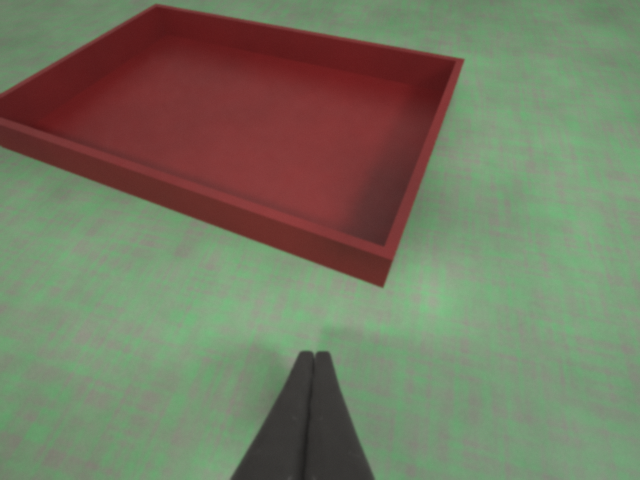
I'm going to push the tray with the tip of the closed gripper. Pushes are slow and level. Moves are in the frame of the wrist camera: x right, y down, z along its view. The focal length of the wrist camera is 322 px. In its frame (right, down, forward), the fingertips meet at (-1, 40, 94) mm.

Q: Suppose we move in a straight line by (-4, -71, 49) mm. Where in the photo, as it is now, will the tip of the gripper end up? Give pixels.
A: (306, 170)

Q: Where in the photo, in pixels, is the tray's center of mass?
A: (237, 111)

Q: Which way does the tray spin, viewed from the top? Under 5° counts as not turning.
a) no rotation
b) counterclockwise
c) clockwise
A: b

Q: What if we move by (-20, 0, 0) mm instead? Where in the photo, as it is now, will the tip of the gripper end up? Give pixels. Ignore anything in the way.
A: (246, 377)

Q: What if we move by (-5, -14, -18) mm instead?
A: (290, 351)

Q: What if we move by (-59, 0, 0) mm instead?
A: (111, 377)

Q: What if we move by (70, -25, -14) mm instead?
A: (594, 302)

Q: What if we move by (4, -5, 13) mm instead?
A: (327, 345)
